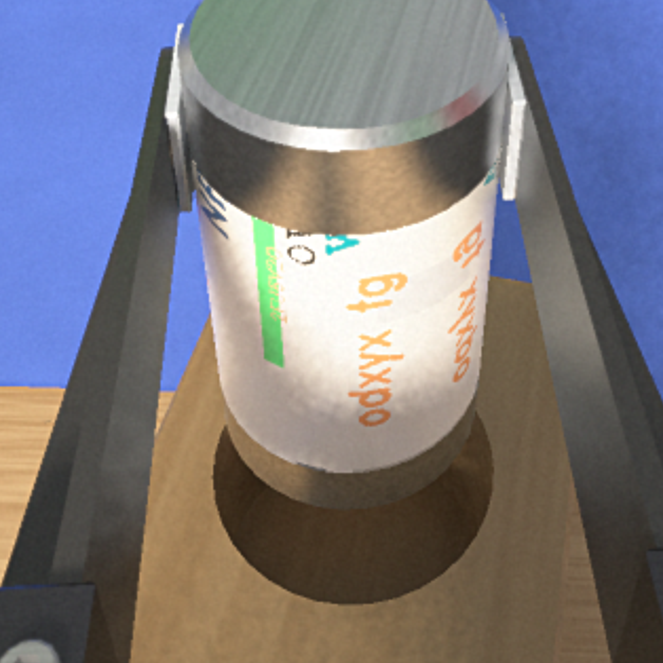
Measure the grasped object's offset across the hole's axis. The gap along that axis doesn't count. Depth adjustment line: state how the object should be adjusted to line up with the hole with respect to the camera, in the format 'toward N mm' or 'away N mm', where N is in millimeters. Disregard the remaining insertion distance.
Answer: toward 7.0 mm
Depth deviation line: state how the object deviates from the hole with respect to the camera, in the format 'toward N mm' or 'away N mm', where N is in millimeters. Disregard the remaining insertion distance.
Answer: away 7.0 mm
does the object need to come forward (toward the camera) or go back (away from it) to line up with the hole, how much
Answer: forward, 7.0 mm
